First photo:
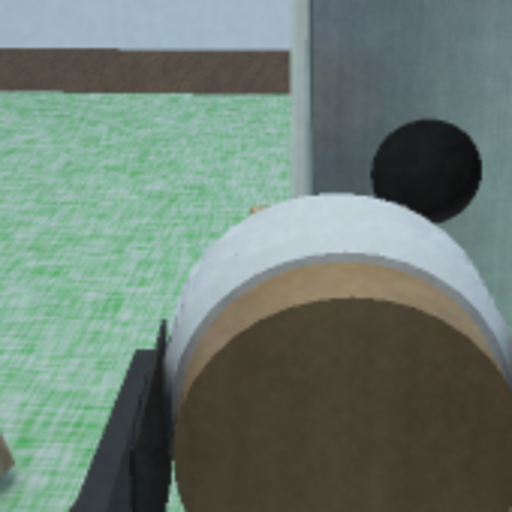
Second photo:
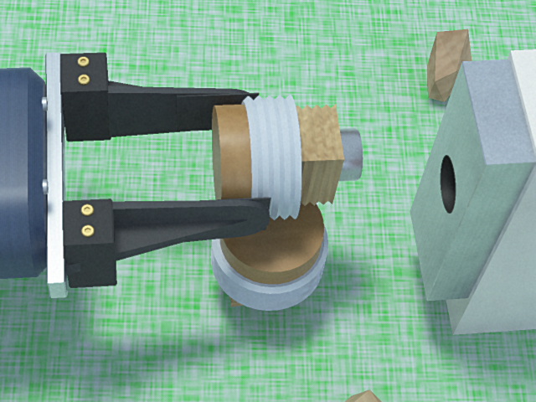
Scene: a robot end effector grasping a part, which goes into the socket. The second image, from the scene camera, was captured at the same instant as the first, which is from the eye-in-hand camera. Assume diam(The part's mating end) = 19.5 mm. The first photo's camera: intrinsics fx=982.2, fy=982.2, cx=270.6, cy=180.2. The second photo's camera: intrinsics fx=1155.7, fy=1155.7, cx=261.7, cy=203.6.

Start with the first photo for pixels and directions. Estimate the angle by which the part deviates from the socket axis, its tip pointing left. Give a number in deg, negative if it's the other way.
0
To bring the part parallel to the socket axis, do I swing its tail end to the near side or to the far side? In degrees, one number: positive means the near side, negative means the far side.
-1
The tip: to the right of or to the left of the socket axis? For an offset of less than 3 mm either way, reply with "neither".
Left
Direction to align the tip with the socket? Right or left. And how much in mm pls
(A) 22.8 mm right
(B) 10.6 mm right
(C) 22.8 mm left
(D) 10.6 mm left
A
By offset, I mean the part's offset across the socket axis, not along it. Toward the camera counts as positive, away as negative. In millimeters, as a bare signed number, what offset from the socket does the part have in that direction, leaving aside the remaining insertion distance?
-3.0
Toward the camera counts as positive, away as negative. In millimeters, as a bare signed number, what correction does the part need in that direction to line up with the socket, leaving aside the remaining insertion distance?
3.0
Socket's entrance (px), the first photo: [426, 173]
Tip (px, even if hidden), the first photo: [324, 282]
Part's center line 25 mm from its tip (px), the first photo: [333, 350]
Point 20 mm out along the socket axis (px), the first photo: [444, 207]
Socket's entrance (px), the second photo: [447, 184]
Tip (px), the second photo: [357, 154]
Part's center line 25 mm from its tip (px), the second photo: [290, 157]
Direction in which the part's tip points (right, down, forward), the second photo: [0.99, -0.05, 0.11]
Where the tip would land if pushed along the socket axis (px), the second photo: [432, 150]
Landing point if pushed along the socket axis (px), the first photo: [315, 223]
